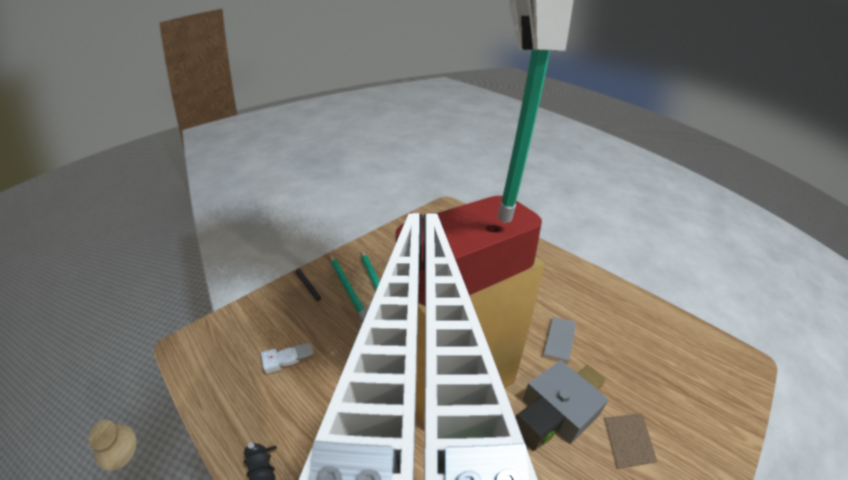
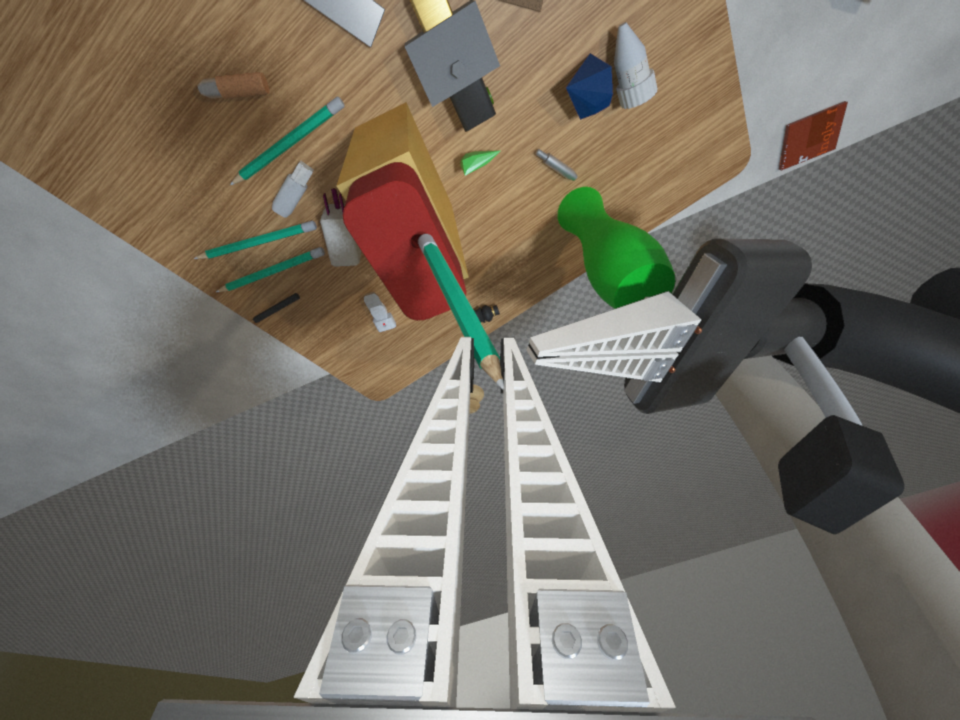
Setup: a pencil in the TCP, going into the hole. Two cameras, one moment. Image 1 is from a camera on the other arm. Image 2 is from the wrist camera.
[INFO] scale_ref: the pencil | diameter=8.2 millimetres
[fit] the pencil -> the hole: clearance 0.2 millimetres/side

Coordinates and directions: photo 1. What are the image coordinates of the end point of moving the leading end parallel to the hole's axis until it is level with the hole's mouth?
(503, 230)
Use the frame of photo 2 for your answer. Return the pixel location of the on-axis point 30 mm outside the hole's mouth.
(420, 269)
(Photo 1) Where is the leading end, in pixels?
(504, 218)
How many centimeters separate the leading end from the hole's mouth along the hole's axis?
0.80 cm
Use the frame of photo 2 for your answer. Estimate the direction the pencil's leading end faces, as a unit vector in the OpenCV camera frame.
[-0.32, -0.63, 0.71]
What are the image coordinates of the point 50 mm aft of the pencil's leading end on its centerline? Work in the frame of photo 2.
(449, 286)
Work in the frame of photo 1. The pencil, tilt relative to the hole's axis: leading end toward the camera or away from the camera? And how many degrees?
Away, 9°
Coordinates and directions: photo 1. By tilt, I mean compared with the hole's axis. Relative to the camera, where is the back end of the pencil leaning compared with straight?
Toward the camera
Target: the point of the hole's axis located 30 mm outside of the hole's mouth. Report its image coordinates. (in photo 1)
(498, 180)
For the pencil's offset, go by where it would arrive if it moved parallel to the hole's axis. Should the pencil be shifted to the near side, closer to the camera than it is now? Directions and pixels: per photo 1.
No
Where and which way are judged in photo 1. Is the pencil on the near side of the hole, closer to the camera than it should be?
Yes
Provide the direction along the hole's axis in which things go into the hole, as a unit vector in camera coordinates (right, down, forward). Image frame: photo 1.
[0.01, 0.83, 0.56]
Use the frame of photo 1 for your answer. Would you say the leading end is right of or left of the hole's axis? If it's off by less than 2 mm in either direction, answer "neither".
Right
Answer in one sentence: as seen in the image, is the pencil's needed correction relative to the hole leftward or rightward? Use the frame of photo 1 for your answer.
Its needed correction is leftward.
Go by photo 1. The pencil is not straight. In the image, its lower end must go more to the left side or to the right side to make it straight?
right
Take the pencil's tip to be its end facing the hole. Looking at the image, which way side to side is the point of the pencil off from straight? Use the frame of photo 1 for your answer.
Left
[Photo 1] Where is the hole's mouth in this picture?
(493, 227)
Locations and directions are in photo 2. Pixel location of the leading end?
(425, 240)
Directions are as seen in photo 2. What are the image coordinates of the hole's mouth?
(418, 242)
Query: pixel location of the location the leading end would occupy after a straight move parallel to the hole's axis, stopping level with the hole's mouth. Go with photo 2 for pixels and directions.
(424, 234)
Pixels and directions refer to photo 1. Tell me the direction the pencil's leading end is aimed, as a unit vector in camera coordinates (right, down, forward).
[-0.04, 0.72, 0.69]
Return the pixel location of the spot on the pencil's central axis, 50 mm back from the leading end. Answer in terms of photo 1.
(522, 140)
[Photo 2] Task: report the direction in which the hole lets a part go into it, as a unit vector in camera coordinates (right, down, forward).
[-0.14, -0.68, 0.72]
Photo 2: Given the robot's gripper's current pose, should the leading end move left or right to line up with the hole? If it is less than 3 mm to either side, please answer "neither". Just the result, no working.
Left
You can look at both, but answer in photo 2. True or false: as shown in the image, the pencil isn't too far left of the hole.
True
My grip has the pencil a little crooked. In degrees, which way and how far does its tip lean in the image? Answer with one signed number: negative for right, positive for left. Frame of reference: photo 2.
10°
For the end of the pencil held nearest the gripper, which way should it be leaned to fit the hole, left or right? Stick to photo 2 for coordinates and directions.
left
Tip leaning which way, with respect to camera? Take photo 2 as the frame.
Away from the camera.
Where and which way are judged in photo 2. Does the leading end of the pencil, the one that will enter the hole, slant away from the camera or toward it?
away
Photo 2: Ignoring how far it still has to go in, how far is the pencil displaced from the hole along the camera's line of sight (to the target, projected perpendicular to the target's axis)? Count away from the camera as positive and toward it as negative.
-4.7 mm
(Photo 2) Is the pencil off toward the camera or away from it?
toward
